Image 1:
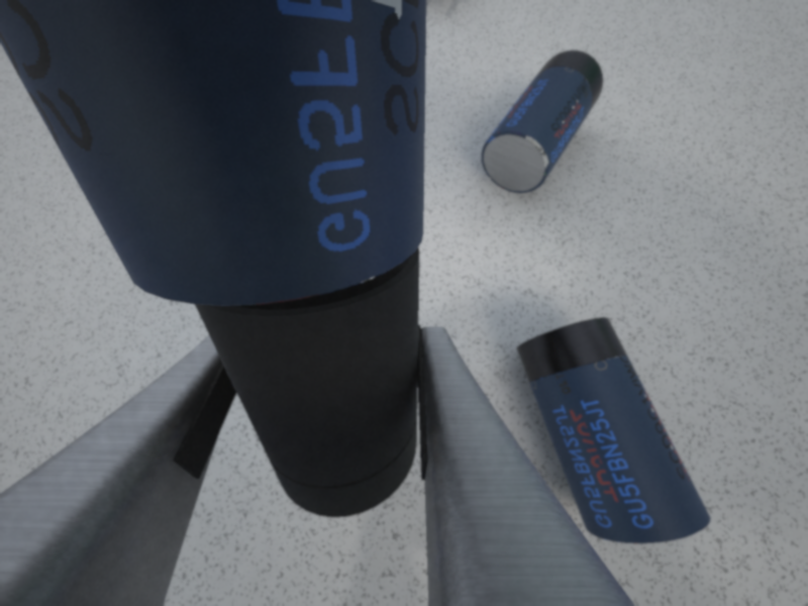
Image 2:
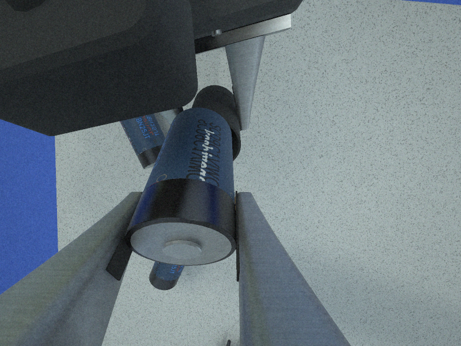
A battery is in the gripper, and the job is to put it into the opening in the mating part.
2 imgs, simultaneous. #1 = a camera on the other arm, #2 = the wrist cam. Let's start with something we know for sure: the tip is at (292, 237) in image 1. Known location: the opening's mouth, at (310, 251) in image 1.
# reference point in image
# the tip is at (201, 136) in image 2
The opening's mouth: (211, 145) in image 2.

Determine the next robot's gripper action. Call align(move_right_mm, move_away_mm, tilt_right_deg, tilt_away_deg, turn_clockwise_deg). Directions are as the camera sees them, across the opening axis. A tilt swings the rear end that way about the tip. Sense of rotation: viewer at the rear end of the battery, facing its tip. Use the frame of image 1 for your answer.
align(2.1, 11.0, 0, -2, 0)
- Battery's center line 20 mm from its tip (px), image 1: (244, 26)
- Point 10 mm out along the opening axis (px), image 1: (297, 189)
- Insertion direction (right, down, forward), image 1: [0.02, 0.82, 0.57]
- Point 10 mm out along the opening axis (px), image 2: (209, 155)
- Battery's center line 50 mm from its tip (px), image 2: (188, 216)
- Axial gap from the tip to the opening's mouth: 6.9 mm
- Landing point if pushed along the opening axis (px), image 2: (202, 130)
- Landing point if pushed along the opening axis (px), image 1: (303, 285)
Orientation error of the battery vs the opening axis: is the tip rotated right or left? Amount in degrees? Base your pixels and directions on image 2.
Left, 1°
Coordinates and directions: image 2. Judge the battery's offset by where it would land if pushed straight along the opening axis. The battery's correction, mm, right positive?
6.3 mm
